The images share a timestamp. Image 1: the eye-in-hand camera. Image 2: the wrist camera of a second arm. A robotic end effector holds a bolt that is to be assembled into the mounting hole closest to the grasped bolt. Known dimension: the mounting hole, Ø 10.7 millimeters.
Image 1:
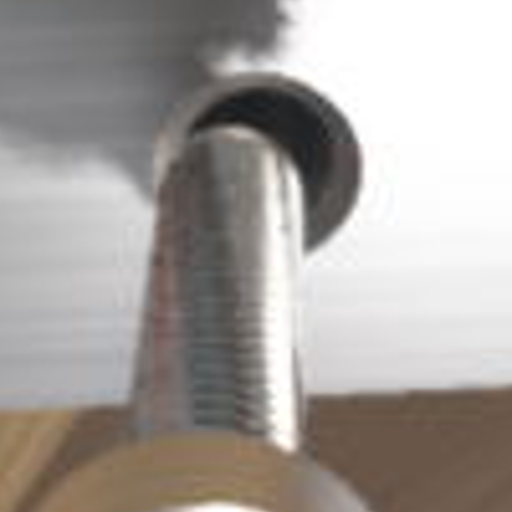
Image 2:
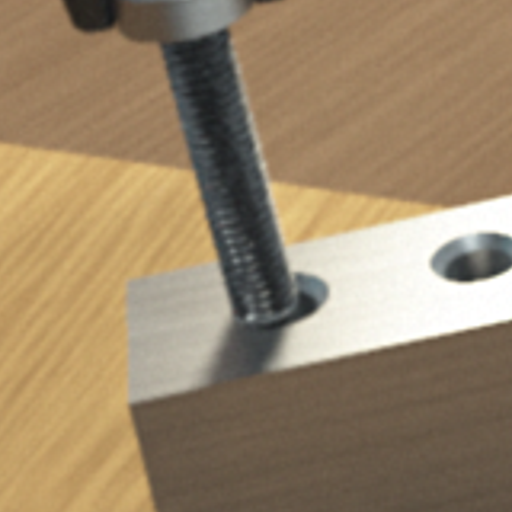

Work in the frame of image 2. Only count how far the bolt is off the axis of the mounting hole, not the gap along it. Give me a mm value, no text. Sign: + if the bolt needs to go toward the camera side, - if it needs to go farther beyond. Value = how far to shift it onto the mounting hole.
-1.2

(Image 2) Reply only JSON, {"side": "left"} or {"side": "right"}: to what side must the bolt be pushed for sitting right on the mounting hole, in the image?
{"side": "right"}

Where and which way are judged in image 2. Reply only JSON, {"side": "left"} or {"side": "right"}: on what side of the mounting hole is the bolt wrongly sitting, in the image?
{"side": "left"}

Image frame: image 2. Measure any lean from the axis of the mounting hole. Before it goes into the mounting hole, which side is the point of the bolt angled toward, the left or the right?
It's angled toward the right.

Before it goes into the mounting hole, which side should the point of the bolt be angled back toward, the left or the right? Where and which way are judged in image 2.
It should be angled back toward the left.

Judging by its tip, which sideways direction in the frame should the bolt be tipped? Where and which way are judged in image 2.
Left
